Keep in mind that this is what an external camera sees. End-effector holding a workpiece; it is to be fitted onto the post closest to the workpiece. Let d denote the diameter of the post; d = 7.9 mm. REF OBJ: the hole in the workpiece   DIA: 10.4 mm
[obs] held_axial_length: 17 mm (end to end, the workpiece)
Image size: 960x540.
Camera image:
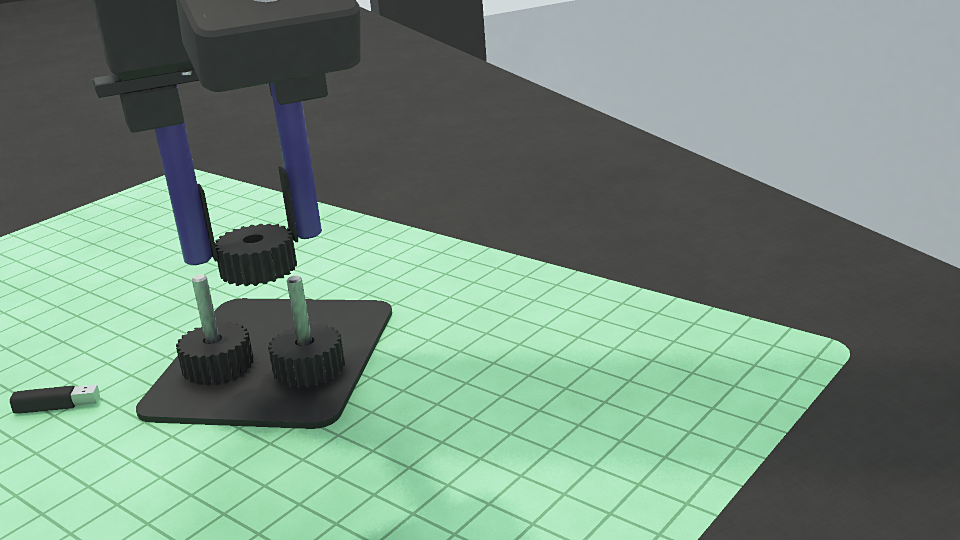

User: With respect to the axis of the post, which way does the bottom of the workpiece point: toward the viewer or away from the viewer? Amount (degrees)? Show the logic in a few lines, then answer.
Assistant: Bottom at [258, 269]
10 mm back along its center line: [255, 251]
If it were straight, that would be at [255, 251]
The difference has a component of 0.0 px toward the viewer
At about 0.79 px/mm, that's 0.0 / 0.79 = 0.0 mm
Its back end leans asin(0.0 / 10) = 0° that way
Answer: 0°

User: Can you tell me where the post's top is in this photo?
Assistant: [293, 277]

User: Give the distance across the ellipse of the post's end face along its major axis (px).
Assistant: 12 px

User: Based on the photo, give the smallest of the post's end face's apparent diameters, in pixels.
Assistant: 5 px

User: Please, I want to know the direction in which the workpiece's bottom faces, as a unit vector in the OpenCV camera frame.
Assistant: [0.07, 0.90, 0.44]

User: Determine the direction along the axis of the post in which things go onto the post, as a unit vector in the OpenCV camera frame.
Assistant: [0.07, 0.90, 0.44]

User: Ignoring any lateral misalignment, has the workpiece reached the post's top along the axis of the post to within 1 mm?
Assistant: no

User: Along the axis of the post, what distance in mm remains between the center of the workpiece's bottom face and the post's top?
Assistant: 9.3 mm

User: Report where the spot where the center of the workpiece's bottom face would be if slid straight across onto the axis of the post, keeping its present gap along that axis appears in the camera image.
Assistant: [291, 261]

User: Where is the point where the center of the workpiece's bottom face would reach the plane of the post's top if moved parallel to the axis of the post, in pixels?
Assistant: [261, 285]
